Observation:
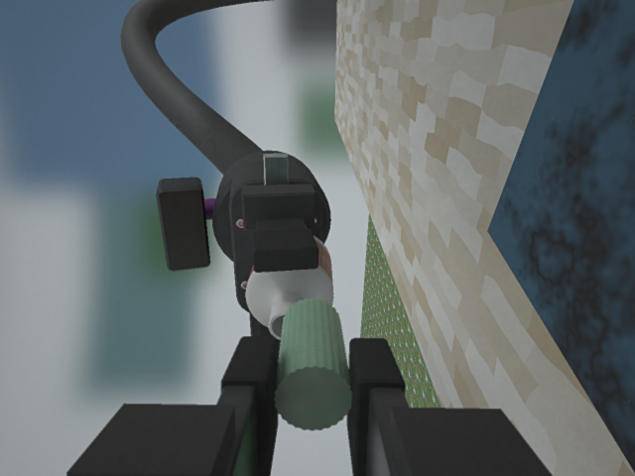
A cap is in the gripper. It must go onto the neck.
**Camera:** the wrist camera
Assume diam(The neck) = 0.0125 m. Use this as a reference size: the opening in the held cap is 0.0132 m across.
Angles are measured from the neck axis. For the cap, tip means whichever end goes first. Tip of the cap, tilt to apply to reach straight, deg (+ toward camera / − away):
6°
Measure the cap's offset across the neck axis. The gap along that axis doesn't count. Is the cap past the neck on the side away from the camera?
No
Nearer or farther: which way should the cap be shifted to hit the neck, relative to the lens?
Farther
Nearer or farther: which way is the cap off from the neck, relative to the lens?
Nearer
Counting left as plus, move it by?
8.2 mm
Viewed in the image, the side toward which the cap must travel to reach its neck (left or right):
Left
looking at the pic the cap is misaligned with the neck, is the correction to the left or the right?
to the left
